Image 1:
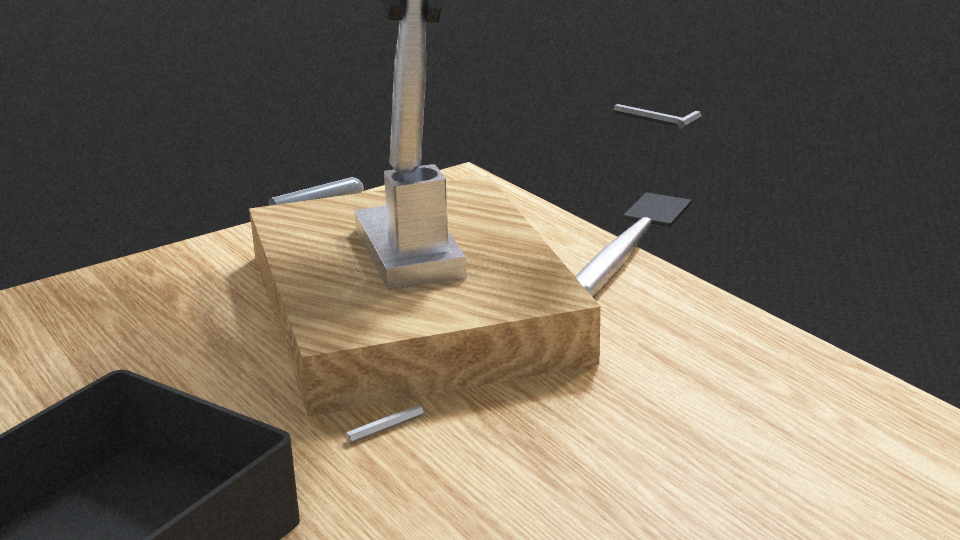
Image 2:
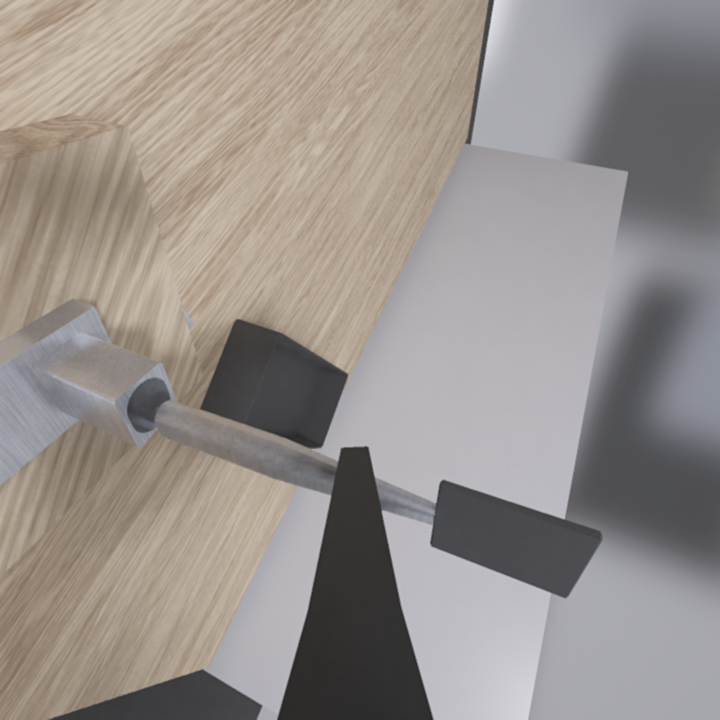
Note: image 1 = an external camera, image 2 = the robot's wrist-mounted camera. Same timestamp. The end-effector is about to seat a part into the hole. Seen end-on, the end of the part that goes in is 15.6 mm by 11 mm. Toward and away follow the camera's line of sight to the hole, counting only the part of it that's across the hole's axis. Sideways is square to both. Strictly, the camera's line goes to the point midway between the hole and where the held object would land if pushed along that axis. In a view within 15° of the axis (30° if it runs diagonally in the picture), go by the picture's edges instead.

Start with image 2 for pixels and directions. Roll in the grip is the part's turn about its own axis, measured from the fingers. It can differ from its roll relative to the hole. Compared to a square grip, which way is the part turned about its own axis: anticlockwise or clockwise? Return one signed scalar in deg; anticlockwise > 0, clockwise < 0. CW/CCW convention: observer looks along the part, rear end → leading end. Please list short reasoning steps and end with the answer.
Across its leading end, its midline runs from (154, 421) to (167, 410)
Square in the fingers, that would run from (154, 421) to (167, 410)
So it's rolled about 0°
Final answer: 0

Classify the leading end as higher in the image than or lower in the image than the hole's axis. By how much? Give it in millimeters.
2.0 mm lower

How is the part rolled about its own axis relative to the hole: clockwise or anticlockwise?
clockwise

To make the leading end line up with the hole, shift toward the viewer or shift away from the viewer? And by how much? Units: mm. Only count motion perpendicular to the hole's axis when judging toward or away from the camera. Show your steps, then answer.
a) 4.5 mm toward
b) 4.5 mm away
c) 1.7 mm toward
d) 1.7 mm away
Image 2: leading end at (161, 416), hole at (150, 405)
Image 1: leading end at (404, 170), hole at (414, 175)
Let g be the gap along the axis, d the offset away from image 2's camera, and s the offset downward in image 2
s ≈ 2.0 mm
In image 2 it looks 5.2 mm out along the axis: 0.79 g + 0.61 d = 5.2
In image 1 it looks 2.4 mm out along the axis: 0.93 g - 0.24 d + 0.28 s = 2.4
Solving: g = 3.1 mm, d = 4.5 mm
Final answer: a

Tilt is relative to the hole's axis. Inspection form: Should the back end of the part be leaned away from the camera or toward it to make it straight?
The back end should be leaned 6° away from the camera.

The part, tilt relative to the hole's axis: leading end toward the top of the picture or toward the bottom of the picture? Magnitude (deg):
3 deg down

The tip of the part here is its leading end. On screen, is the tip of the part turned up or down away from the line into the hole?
down

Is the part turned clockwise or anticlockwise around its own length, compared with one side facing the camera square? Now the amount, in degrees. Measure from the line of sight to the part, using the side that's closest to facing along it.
34 deg clockwise

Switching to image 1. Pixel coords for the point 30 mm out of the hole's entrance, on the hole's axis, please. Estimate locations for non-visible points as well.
(411, 117)

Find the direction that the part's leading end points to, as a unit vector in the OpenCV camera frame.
[-0.07, 0.91, 0.40]

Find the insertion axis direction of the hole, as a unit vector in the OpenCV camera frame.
[0.03, 0.90, 0.44]

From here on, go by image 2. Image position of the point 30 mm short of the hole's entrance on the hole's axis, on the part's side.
(216, 433)

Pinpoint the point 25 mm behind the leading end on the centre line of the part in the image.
(213, 435)

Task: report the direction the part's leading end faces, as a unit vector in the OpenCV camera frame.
[-0.91, -0.23, 0.34]

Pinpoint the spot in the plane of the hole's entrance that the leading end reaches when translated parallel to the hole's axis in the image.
(154, 413)

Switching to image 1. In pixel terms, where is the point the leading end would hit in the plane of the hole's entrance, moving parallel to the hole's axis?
(405, 176)

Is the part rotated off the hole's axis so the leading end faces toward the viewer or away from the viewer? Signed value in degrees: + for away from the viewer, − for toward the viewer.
-2

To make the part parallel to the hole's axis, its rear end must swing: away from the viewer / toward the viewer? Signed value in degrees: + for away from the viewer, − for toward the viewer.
-2

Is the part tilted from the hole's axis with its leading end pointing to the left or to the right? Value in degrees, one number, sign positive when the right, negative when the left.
-6

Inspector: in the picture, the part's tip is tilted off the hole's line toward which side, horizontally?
Left
